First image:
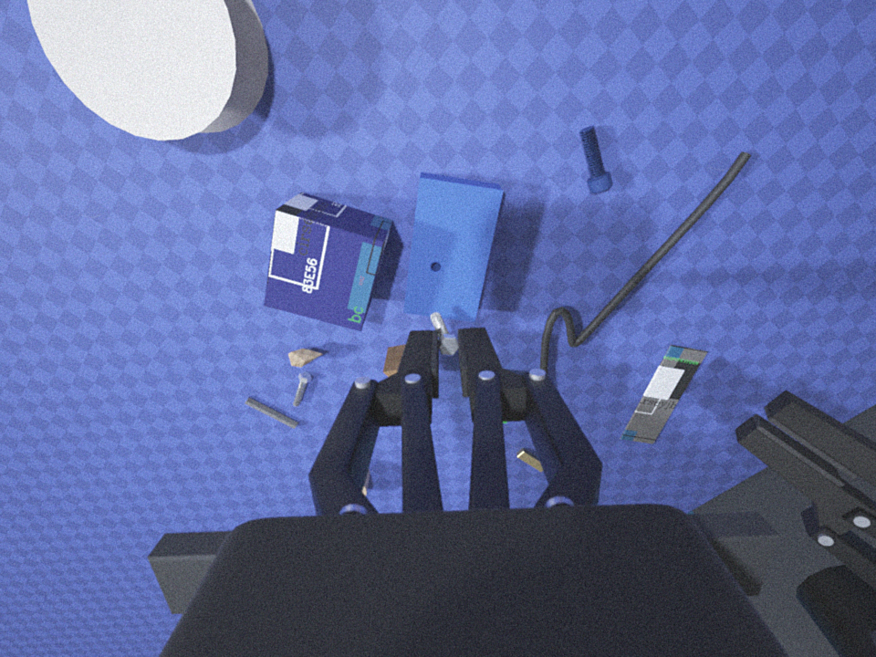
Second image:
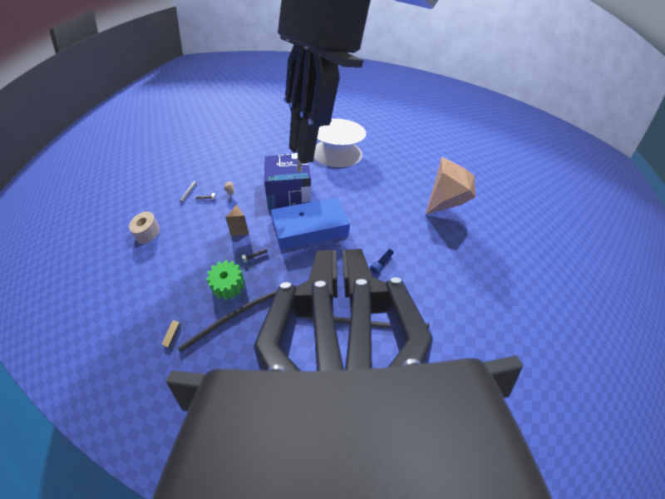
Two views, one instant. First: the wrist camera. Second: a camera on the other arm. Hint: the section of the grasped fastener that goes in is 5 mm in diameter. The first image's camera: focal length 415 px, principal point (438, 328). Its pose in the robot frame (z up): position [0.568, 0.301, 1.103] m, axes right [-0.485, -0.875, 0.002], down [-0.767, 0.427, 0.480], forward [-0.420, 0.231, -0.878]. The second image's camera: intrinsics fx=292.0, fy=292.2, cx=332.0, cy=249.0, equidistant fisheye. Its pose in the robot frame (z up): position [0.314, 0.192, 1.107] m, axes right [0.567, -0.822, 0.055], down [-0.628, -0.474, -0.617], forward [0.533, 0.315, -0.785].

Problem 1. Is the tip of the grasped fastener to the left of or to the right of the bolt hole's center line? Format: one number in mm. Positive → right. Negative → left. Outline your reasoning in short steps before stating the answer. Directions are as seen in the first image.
Leading end at (435, 316), bolt hole at (435, 267)
Gap along the axis ≈ 60.7 mm
Pushed straight in, it lands at (435, 269)
Its miss has a component of 0.2 px right
Scale that way ≈ 1.71 px/mm
Offset = 0.2 / 1.71 = 0.1 mm
Answer: +0.1
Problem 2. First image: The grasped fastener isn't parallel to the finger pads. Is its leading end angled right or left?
Left
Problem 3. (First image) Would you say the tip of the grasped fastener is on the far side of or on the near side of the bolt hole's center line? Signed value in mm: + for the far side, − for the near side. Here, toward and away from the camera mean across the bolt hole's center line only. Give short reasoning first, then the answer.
The first image: leading end at (435, 316), bolt hole at (435, 267)
The second image: leading end at (299, 170), bolt hole at (301, 213)
Let g be the gap along the axis, d the offset away from the first image's camera, and s the offset to the right in the first image
s ≈ 0.1 mm
In the first image it looks 22.3 mm out along the axis: 0.35 g + 0.94 d = 22.3
In the second image it looks 42.7 mm out along the axis: 0.71 g - 0.25 d - 0.66 s = 42.7
Solving: g = 60.6 mm, d = 1.1 mm
Answer: +1.1
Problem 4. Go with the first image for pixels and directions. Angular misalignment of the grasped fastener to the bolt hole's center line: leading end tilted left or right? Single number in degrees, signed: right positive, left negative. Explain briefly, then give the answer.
Leading end at (435, 316)
20 mm back along its center line: (444, 337)
If it were straight, that would be at (435, 338)
The difference has a component of 9.1 px right
At about 2.42 px/mm, that's 9.1 / 2.42 = 3.8 mm
Its back end leans asin(3.8 / 20) = 11° that way, so its leading end points left
Answer: -11
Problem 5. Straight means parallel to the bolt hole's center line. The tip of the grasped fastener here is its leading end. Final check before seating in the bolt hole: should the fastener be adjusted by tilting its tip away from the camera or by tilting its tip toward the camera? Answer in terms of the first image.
It should be adjusted by tilting its tip 2° toward the camera.
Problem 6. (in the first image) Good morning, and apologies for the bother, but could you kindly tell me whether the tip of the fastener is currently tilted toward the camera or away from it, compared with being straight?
Away
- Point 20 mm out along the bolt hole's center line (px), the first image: (435, 280)
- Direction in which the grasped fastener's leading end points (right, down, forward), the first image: [-0.19, -0.44, 0.88]
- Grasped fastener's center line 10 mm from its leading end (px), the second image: (299, 163)
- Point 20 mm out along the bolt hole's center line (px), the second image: (301, 200)
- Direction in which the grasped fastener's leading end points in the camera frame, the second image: [-0.16, 0.48, 0.86]
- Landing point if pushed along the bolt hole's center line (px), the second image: (300, 214)
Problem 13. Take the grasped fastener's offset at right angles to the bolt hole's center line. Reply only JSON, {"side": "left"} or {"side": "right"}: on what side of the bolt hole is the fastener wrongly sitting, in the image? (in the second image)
{"side": "left"}
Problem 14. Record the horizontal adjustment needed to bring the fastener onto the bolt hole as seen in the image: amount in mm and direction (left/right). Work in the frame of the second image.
1.1 mm right
